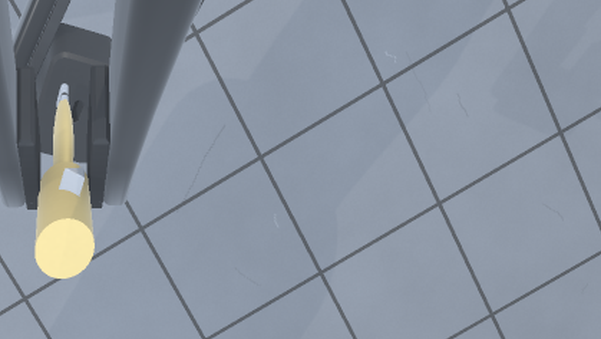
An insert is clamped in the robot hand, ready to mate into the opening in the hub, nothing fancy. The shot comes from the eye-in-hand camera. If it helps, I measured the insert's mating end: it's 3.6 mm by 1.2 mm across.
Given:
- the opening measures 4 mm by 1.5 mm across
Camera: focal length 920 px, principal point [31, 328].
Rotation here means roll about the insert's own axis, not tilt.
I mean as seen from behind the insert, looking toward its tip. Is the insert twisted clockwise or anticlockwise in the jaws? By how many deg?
Clockwise, 16°

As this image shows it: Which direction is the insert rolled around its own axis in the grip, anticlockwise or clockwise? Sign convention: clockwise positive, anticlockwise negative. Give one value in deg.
16

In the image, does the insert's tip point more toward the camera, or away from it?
Away
